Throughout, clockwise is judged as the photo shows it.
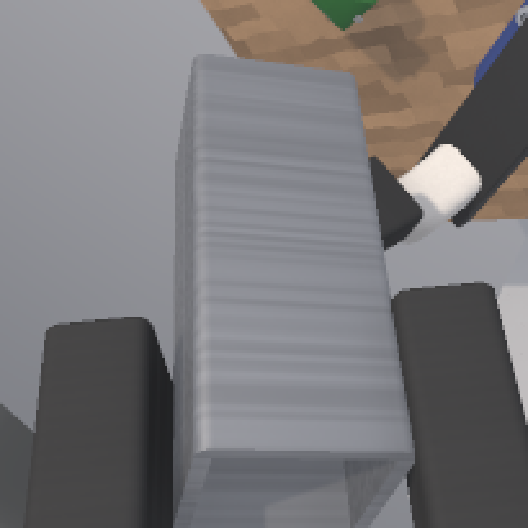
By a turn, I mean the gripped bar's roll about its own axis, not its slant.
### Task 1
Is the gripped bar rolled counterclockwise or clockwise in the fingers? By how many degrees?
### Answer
16° clockwise
